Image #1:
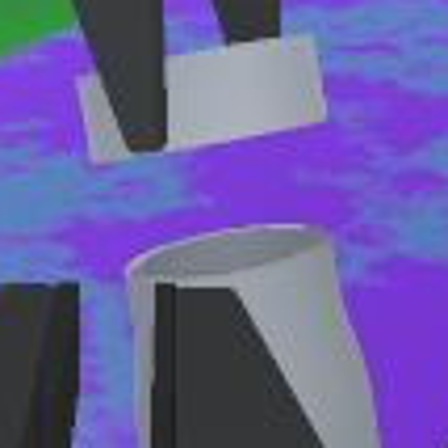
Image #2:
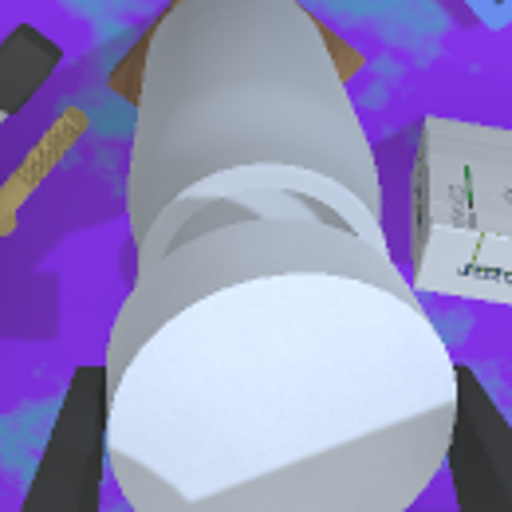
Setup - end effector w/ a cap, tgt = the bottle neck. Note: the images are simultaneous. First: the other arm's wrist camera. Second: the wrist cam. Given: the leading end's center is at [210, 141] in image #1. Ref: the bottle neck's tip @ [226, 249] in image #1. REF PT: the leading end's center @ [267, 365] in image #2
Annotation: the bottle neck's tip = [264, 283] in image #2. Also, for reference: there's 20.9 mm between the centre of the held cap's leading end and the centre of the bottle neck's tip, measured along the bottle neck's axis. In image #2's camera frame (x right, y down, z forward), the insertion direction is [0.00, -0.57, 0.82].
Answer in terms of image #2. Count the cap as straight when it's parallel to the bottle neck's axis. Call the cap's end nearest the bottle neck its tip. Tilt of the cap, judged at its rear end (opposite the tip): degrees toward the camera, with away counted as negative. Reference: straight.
3°

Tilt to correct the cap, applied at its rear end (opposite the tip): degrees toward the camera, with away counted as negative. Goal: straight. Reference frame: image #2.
-3°

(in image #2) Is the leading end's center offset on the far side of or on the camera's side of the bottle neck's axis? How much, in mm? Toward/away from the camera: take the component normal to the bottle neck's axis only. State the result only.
Far side, 0.8 mm

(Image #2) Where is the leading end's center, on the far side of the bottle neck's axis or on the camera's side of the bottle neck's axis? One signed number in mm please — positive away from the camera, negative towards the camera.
0.8

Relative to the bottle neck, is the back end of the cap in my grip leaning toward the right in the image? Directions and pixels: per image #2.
Yes

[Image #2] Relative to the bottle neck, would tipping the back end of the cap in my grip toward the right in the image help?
No

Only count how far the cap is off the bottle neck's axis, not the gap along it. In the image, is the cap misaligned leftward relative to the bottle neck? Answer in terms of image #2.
Yes

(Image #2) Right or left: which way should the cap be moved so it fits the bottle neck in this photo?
right
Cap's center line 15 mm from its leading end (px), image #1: [195, 62]
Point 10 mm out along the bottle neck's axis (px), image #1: [217, 198]
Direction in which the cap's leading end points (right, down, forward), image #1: [0.19, 0.98, 0.11]
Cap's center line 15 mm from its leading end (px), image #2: [285, 428]
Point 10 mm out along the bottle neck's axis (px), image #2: [268, 317]
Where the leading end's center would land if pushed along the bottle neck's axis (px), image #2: [258, 287]
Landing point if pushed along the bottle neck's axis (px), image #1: [229, 250]
